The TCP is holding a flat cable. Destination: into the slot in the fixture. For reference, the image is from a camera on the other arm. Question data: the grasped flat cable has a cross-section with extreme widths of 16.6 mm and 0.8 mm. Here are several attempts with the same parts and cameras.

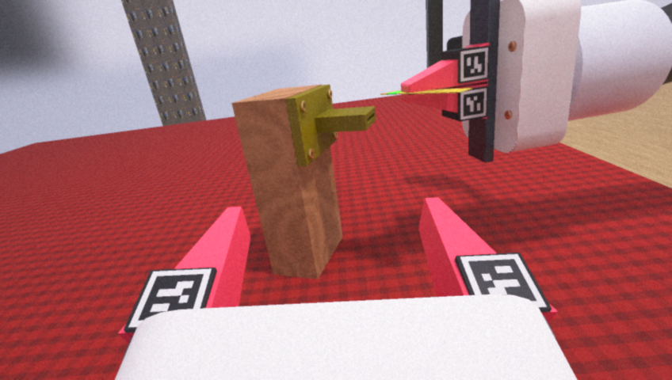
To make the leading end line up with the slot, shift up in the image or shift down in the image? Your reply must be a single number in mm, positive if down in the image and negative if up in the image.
+14
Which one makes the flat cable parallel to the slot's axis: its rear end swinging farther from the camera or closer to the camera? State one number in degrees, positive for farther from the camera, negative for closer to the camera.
+21
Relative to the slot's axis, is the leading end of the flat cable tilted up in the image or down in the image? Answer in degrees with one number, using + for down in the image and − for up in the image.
-3
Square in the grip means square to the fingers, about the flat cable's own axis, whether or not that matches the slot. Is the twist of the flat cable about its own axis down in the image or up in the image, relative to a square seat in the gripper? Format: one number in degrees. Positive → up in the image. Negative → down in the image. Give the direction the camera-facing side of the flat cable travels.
+3

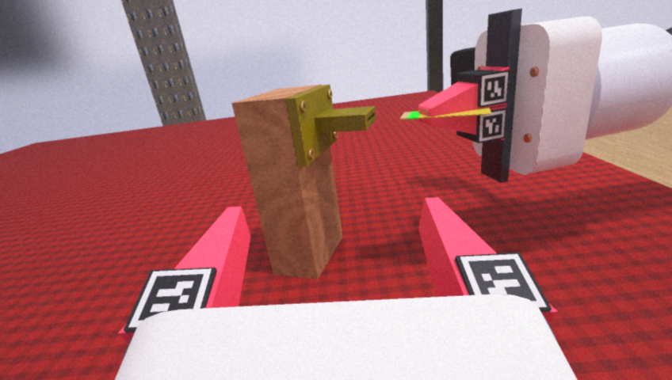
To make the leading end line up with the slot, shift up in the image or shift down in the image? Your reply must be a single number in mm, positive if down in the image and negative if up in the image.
0
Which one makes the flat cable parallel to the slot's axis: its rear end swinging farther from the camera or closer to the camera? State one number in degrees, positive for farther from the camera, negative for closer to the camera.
0
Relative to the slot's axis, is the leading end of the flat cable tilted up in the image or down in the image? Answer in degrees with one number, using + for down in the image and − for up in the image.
0
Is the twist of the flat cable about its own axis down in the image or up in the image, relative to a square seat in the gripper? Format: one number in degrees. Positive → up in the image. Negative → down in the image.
0

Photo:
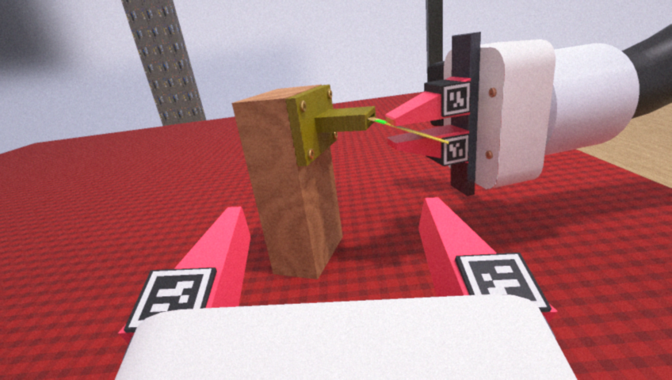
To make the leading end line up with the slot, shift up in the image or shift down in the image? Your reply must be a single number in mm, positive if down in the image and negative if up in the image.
0
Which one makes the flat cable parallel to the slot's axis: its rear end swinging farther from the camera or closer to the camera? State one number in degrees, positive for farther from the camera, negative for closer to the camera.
-2
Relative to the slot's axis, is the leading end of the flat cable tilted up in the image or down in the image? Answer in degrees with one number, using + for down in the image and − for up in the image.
-20
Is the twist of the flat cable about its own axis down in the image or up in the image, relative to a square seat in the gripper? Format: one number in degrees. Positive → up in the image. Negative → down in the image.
+13

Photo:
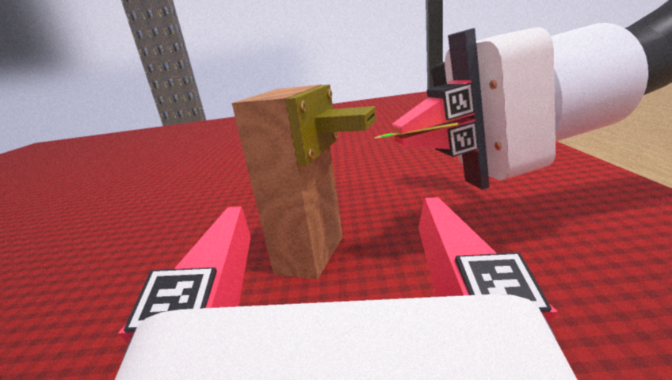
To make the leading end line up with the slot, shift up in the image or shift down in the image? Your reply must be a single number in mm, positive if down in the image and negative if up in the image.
-11
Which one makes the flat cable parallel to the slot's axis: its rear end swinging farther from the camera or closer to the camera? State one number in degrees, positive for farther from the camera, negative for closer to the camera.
+3
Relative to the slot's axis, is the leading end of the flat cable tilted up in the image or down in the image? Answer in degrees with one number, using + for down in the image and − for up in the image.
+7
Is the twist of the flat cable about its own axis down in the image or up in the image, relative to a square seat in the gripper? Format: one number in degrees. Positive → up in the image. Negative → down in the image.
+11
